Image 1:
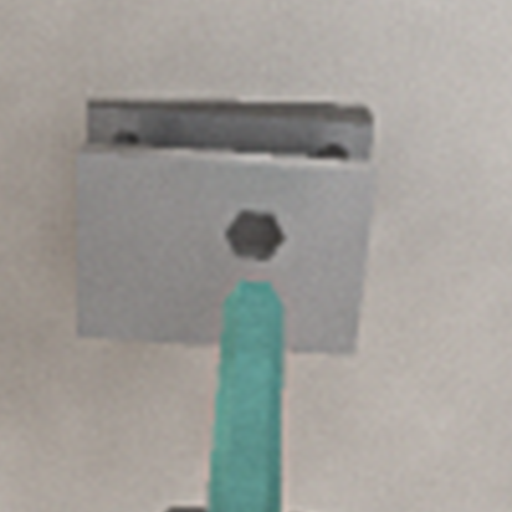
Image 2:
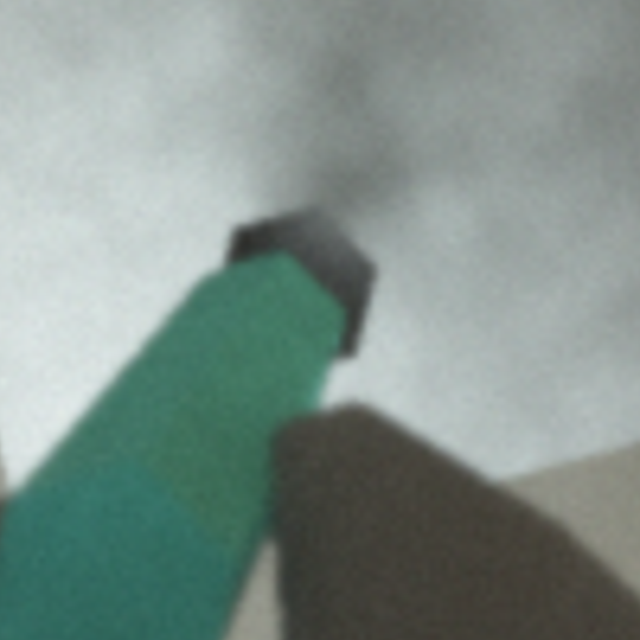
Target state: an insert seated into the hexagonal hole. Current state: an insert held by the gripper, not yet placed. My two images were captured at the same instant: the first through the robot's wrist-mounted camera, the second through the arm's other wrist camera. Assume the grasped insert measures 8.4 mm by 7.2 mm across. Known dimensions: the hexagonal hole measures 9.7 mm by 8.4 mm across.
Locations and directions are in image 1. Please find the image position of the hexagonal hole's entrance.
[255, 235]
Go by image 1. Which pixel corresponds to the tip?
[253, 303]
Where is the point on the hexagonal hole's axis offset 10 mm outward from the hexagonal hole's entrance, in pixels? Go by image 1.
[253, 265]
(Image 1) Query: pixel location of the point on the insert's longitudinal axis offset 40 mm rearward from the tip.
[245, 476]
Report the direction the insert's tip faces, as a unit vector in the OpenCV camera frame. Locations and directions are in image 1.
[0.09, -0.56, 0.82]
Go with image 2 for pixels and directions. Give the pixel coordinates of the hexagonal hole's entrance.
[293, 292]
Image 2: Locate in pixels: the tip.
[263, 335]
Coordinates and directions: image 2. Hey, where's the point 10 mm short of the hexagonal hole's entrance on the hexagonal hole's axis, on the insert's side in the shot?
[282, 311]
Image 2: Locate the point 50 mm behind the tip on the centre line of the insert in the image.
[172, 486]
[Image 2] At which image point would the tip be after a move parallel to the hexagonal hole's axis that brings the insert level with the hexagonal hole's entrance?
[290, 291]
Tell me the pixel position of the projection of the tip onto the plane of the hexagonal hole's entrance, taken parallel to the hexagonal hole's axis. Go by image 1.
[256, 236]
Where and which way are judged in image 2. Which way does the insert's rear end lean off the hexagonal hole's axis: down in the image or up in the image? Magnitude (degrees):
Up, 0.1°
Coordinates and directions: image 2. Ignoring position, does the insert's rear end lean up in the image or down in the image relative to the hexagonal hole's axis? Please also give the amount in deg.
Up, 0.1°
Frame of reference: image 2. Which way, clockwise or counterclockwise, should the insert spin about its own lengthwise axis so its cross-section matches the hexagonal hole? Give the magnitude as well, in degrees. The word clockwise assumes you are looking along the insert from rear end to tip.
0.0°
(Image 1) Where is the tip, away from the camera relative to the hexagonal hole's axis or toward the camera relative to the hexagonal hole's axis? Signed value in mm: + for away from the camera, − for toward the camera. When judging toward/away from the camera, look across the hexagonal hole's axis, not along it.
0.1
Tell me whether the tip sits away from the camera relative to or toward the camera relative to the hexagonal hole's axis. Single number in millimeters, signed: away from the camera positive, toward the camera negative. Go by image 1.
0.1
